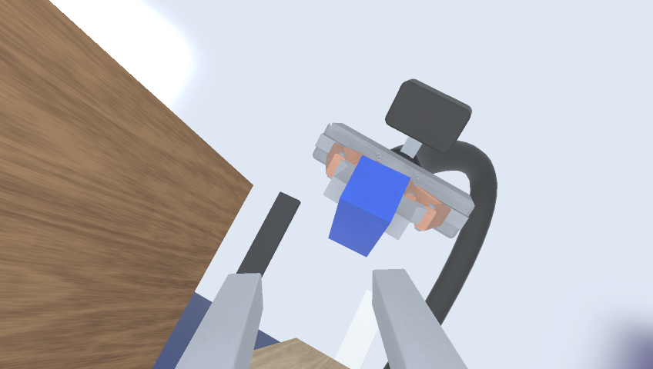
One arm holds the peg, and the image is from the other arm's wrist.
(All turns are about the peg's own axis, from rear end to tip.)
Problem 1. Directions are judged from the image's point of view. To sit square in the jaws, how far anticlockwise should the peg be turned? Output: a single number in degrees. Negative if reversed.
-6
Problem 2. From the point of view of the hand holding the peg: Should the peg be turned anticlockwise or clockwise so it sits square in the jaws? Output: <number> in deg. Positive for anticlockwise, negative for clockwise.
+6
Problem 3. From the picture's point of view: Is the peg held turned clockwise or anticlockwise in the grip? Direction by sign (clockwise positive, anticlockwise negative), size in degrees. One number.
-6
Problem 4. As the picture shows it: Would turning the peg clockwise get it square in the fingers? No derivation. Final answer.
Yes
